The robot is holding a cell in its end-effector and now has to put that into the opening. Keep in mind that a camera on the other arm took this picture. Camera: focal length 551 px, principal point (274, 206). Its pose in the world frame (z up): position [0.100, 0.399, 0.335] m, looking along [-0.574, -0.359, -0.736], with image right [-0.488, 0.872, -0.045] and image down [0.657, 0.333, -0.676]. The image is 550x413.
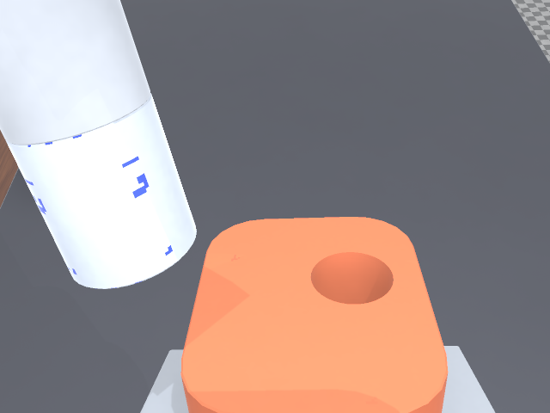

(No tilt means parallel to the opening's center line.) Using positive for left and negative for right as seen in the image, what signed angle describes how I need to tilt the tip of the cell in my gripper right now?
9°

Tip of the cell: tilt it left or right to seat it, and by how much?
Left by 9°

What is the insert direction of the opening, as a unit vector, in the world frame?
[0.23, 0.14, -0.96]

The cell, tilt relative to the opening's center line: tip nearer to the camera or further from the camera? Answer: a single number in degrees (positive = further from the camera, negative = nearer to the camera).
-3

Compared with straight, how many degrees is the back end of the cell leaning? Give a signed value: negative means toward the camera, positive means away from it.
+3°

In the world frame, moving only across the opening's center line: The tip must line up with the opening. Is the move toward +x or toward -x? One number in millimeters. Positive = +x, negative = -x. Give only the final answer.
-28
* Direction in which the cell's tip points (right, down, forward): [0.21, 0.85, 0.48]
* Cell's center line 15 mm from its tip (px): (64, 74)

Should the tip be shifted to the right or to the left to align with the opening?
Right

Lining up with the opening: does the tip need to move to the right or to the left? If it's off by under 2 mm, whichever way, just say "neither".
Right

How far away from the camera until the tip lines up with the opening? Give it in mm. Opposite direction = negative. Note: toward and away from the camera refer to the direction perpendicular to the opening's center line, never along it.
20

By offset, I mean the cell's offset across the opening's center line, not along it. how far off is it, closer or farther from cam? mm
closer, 20 mm
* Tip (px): (135, 251)

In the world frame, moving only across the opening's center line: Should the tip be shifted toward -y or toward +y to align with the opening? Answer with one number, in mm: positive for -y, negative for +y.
-8
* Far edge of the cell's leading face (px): (145, 220)

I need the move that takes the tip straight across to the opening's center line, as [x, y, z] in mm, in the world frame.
[-28.1, 7.5, -5.6]
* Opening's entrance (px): (351, 276)
